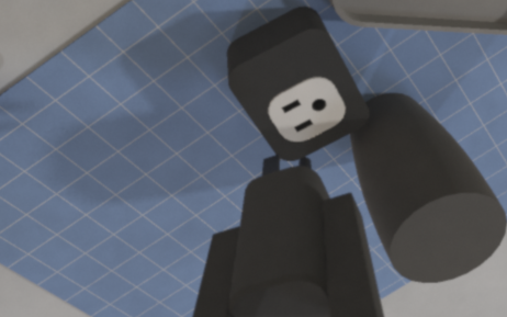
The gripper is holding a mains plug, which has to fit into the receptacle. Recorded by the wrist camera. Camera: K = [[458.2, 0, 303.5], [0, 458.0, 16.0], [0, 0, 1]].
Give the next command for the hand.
Swing the mains plug's rear end 9° to the right and 4° away from the viewer, pivoting on its tip. Roll it 5° anticlockwise, as seen from its rear end. Shift the mains plug 12.5 mm to the right and 2.8 mm away from the viewer. Then guide it straight in.

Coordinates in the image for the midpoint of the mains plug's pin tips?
[290, 165]

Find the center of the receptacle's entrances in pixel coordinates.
[307, 110]

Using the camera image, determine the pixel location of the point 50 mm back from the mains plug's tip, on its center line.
[288, 286]

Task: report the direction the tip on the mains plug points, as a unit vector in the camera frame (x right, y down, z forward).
[-0.02, -0.38, 0.92]

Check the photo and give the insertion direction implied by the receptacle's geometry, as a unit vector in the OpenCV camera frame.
[-0.18, -0.41, 0.90]

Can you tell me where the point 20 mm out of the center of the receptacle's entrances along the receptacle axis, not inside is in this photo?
[316, 139]

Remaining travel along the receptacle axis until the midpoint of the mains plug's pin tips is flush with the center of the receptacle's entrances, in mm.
33.5 mm

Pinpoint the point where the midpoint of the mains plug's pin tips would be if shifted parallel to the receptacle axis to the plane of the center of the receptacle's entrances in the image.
[279, 113]

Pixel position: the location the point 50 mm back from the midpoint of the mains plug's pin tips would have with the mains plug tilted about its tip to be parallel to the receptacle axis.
[316, 288]
